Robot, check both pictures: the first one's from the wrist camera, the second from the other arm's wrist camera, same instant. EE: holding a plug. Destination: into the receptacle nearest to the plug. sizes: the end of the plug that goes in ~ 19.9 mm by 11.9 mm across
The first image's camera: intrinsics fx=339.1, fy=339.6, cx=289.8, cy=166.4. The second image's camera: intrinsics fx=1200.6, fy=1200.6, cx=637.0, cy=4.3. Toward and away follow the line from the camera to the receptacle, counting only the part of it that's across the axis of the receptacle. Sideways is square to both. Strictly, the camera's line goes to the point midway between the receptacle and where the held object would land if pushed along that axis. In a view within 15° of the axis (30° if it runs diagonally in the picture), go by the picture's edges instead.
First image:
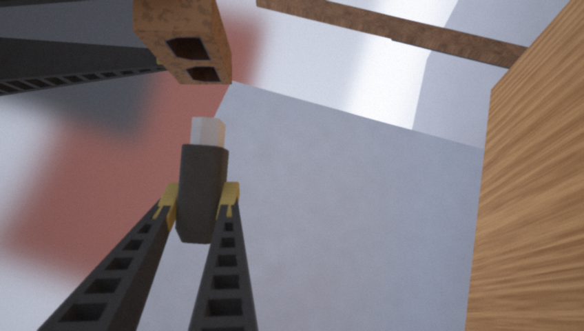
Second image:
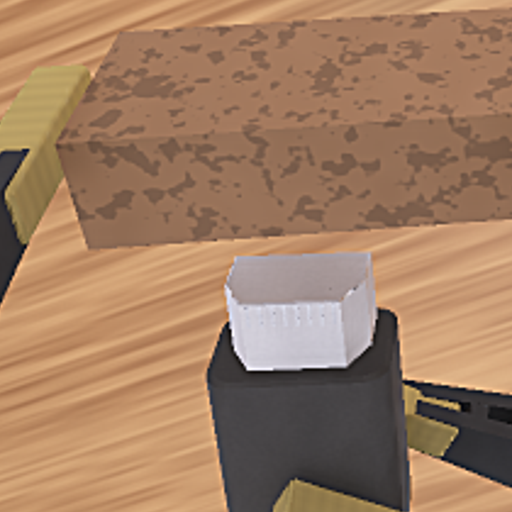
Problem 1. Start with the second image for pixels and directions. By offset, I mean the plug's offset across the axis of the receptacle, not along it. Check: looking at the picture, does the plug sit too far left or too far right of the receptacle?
Too far right
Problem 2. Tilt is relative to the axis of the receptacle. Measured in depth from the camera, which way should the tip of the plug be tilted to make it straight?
Toward the camera
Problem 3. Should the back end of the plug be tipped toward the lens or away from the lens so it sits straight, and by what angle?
Away from the lens, 4.2°
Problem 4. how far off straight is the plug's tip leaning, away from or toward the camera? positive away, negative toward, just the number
+4.2°
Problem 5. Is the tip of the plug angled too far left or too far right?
Too far right
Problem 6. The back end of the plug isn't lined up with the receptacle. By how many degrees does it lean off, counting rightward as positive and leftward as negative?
-4.1°
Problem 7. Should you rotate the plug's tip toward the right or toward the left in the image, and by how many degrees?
Toward the left, 4.1°
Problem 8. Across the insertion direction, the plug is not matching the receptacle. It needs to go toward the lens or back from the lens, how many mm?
Toward the lens, 2 mm.
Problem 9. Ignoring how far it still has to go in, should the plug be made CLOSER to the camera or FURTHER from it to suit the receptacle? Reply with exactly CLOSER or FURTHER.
CLOSER
